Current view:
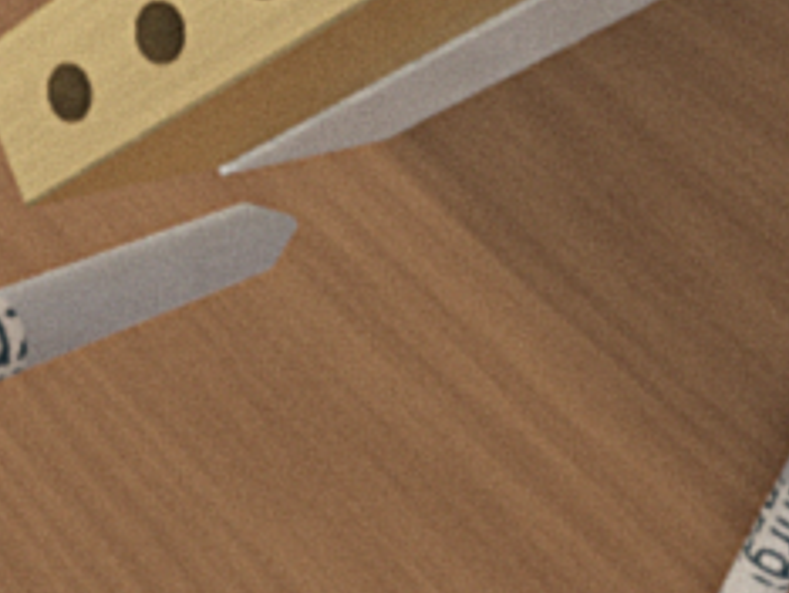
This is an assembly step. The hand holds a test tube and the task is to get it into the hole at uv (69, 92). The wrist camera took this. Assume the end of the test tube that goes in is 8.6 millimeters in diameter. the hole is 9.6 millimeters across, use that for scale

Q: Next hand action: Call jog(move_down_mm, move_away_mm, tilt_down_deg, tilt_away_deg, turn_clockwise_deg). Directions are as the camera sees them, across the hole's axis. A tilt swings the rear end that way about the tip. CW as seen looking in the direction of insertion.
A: jog(-23.4, 41.0, -4, -4, 0)

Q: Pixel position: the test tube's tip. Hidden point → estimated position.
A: (289, 223)

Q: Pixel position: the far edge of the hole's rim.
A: (47, 98)

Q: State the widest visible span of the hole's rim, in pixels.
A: 63 px

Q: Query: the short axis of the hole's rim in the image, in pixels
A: 45 px

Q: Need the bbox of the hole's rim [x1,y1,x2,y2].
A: [46, 61, 92, 123]

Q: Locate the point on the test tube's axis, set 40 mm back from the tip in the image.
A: (63, 309)

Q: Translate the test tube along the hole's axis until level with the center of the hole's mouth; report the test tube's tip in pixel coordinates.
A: (326, 213)
